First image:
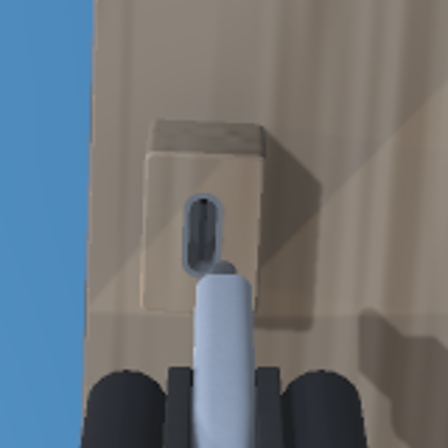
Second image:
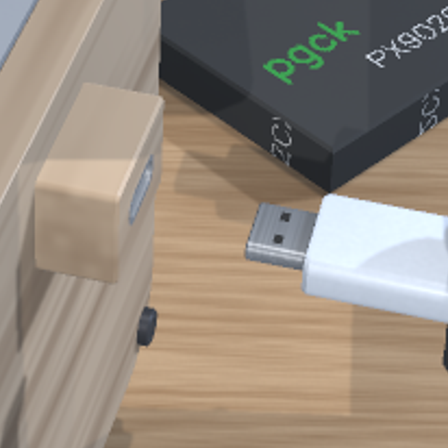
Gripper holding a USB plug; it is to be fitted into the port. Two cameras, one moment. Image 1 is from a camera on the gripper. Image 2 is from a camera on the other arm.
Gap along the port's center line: 13.1 mm
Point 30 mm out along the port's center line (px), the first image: (193, 383)
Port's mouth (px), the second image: (141, 189)
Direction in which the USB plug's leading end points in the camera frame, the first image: [0.00, -0.22, 0.98]
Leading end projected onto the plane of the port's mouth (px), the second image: (140, 208)
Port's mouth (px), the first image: (202, 235)
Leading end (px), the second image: (252, 230)
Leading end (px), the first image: (223, 297)
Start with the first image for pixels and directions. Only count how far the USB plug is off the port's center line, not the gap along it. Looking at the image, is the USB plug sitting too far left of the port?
No
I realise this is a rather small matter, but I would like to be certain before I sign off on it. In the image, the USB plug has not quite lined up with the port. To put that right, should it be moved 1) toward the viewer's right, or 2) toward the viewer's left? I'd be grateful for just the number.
2
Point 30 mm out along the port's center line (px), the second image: (402, 240)
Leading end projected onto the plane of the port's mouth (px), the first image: (225, 239)
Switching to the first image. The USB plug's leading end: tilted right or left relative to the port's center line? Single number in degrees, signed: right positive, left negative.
-1
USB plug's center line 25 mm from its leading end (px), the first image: (223, 436)
